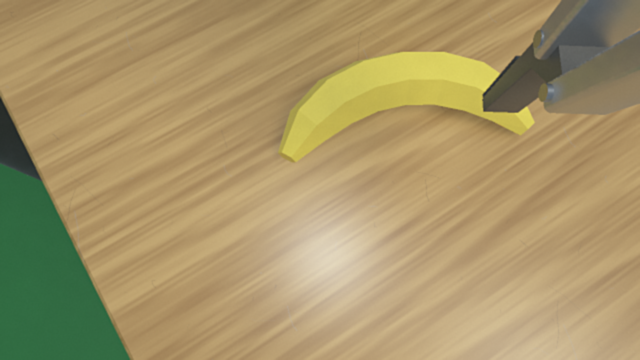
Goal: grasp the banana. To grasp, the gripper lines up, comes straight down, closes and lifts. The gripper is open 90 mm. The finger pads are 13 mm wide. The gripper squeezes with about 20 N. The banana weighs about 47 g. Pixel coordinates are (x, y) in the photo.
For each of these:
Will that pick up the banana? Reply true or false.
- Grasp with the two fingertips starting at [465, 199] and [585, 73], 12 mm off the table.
false
